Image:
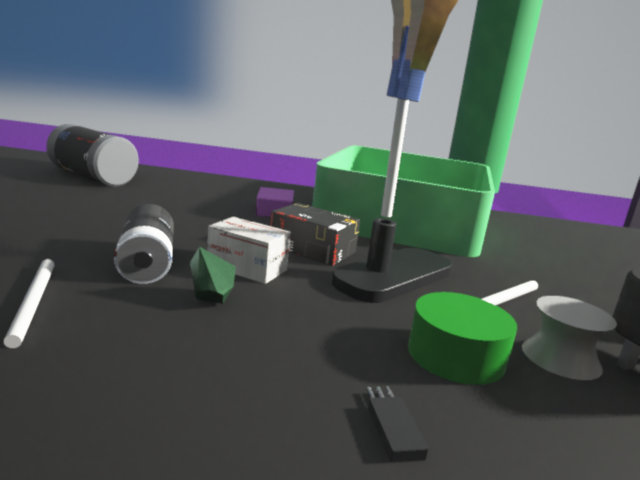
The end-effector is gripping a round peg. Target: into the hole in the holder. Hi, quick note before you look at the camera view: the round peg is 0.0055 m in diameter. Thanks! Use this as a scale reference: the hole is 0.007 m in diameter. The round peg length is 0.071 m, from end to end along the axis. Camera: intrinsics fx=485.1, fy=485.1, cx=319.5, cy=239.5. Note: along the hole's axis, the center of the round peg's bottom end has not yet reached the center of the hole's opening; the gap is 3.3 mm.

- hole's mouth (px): [384, 221]
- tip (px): [386, 215]
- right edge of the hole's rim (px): [391, 222]
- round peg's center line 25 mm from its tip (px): [392, 169]
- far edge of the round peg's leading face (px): [386, 213]
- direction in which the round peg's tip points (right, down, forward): [-0.09, 0.93, 0.37]
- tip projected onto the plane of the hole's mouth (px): [385, 221]
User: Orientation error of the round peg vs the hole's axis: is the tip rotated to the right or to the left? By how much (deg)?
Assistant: right, 1°
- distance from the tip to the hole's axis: 0.7 mm
